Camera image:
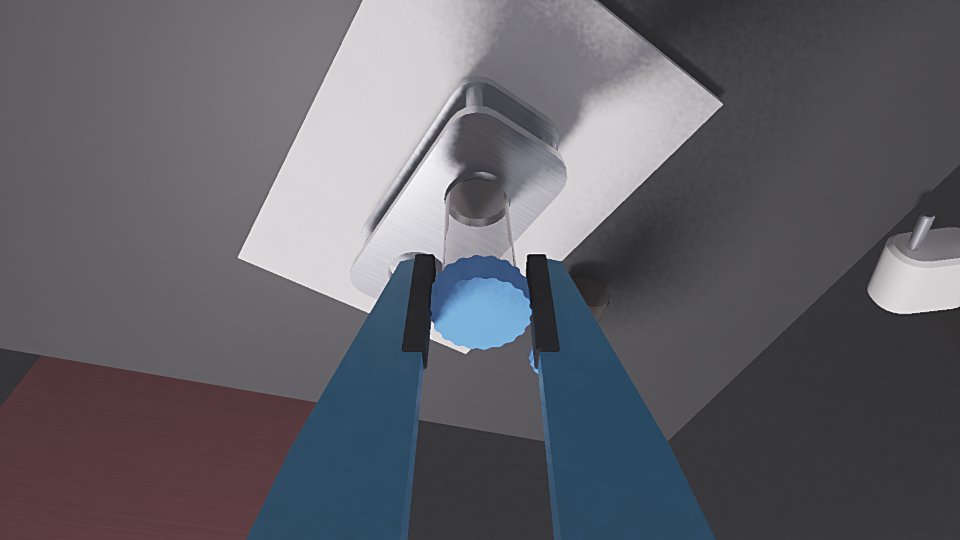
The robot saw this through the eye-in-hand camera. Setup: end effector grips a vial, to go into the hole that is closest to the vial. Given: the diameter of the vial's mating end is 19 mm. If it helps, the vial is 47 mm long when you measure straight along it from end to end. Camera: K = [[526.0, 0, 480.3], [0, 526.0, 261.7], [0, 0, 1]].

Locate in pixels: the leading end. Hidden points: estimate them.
(476, 203)

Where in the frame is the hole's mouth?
(477, 200)

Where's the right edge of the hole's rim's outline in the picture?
(510, 200)

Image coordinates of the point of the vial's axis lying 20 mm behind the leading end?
(478, 244)

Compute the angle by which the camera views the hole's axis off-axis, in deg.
34.8 degrees

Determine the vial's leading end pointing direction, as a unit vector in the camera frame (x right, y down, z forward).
[-0.03, -0.64, 0.77]

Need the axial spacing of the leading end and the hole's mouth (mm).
3.7 mm

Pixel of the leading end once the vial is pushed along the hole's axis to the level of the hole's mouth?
(477, 196)

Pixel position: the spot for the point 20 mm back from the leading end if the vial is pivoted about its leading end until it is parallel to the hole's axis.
(476, 246)

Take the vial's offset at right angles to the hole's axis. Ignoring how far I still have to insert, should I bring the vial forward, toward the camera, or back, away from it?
I should bring it back.

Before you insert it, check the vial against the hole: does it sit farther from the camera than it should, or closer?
Closer

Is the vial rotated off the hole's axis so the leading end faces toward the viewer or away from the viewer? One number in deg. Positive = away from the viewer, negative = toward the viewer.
1.7

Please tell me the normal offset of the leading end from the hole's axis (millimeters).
1.4 mm
